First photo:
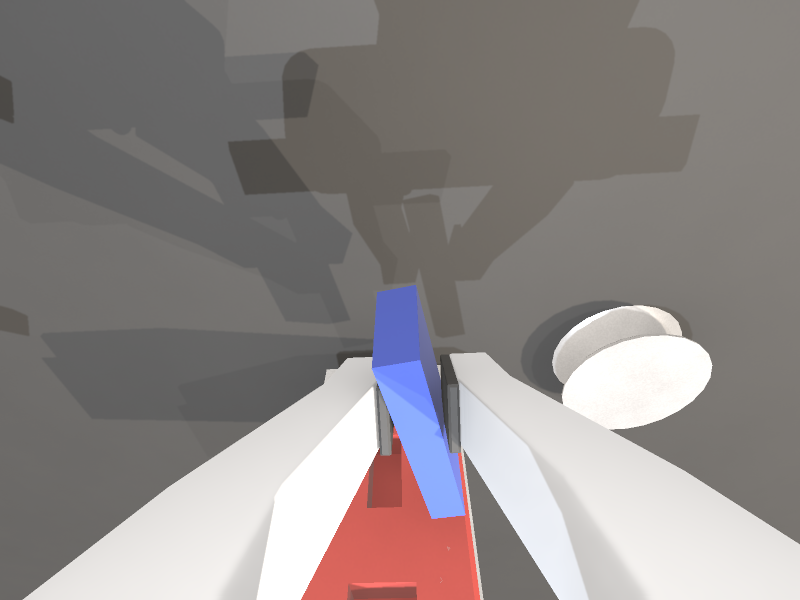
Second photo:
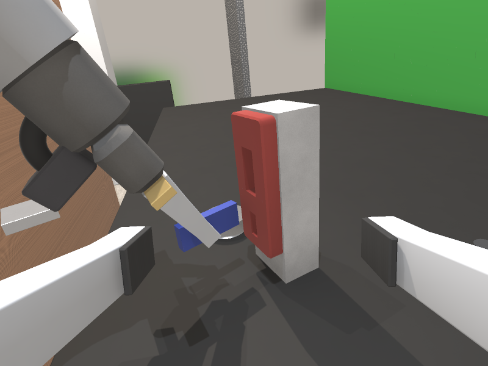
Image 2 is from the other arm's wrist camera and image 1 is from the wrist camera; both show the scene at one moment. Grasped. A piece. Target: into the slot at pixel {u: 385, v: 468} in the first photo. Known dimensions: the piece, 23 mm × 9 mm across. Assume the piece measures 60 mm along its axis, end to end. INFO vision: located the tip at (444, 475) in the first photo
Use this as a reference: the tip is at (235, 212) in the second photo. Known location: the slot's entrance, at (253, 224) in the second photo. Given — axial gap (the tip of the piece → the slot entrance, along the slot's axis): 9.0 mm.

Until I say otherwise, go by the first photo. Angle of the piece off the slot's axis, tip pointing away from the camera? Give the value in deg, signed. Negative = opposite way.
-1

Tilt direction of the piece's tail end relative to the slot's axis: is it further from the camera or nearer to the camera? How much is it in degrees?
further, 1 degree

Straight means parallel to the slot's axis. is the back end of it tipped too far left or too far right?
left

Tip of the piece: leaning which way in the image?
Right

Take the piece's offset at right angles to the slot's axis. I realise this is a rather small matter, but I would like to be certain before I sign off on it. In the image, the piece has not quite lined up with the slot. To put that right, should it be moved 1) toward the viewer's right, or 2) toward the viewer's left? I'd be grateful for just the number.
2

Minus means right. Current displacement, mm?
-18 mm

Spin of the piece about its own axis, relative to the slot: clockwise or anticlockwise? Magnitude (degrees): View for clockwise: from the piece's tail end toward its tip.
0 degrees

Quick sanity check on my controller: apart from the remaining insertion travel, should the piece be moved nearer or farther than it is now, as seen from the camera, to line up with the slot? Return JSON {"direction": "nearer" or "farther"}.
{"direction": "farther"}

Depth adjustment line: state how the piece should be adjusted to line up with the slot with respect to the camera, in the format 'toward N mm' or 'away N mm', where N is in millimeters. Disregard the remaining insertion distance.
away 9 mm
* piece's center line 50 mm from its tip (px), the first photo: (406, 355)
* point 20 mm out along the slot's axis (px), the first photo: (380, 431)
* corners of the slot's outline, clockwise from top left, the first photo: (371, 435), (401, 434), (401, 507), (366, 508)
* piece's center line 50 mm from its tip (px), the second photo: (188, 234)
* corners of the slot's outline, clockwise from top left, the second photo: (249, 210), (255, 215), (257, 238), (251, 233)
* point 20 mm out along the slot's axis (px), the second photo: (234, 231)
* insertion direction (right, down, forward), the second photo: [0.87, -0.27, 0.41]
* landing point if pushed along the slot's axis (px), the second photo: (243, 209)
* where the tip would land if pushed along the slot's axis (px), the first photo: (444, 491)

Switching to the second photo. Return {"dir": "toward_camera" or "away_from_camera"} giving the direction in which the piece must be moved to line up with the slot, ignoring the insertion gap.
{"dir": "toward_camera"}

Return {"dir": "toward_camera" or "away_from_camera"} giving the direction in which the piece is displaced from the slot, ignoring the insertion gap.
{"dir": "away_from_camera"}

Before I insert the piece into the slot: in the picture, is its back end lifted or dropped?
Dropped

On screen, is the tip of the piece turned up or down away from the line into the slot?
up

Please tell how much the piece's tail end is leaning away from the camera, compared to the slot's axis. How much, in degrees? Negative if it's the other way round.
-8

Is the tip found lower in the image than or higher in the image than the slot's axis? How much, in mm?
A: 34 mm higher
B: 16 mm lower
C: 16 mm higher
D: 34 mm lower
C

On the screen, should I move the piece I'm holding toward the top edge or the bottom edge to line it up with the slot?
bottom
